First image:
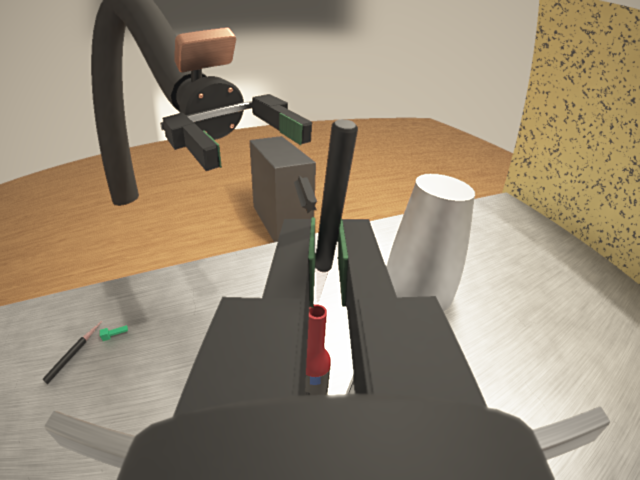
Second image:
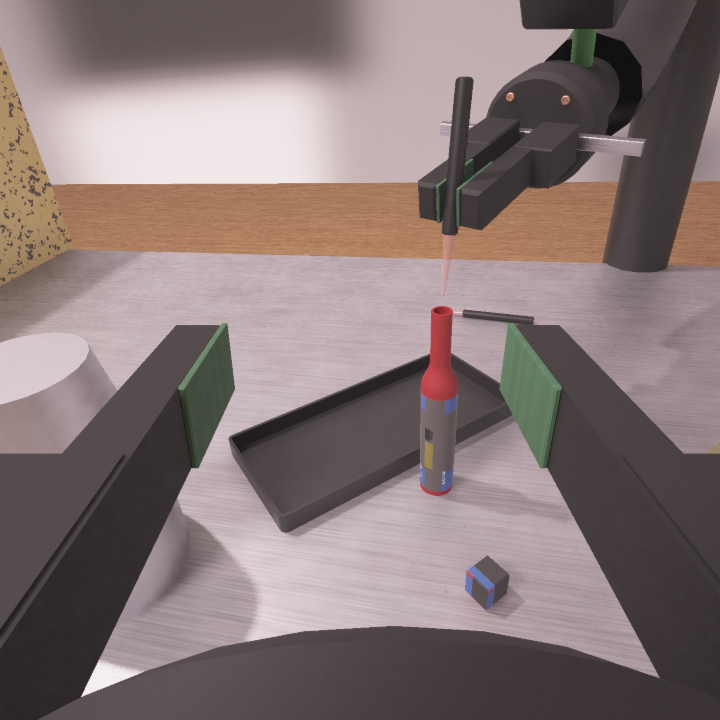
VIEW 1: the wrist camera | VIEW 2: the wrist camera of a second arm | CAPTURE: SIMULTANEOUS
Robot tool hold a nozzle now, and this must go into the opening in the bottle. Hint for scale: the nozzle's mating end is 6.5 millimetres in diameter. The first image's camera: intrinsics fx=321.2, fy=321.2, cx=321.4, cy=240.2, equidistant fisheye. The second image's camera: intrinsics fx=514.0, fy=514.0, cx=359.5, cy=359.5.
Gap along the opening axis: 8.7 mm

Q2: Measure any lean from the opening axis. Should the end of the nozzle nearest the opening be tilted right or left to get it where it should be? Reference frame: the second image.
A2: right

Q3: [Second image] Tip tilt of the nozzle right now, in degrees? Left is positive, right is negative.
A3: +4°
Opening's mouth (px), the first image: (317, 311)
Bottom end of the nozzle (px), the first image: (317, 302)
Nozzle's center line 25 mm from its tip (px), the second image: (447, 249)

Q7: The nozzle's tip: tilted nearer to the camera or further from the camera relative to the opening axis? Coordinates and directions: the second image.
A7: Nearer

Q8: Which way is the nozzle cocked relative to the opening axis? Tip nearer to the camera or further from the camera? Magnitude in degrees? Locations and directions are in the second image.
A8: 13 degrees nearer
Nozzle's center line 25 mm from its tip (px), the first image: (321, 275)
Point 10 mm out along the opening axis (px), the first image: (317, 299)
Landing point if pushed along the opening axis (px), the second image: (442, 309)
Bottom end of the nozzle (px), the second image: (443, 295)

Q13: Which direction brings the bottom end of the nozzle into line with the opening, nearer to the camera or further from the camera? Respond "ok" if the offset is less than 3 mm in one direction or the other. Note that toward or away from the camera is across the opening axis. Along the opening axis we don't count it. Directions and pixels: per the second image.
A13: ok

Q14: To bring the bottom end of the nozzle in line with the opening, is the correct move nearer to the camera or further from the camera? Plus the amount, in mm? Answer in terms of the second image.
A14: 1.1 mm nearer
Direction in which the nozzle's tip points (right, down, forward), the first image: [-0.09, 0.67, 0.73]
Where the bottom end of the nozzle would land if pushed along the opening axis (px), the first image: (317, 312)
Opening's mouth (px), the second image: (441, 310)
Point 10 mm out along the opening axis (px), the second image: (442, 294)

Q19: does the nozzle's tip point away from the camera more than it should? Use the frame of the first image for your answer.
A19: yes

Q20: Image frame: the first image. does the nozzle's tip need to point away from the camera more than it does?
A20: no
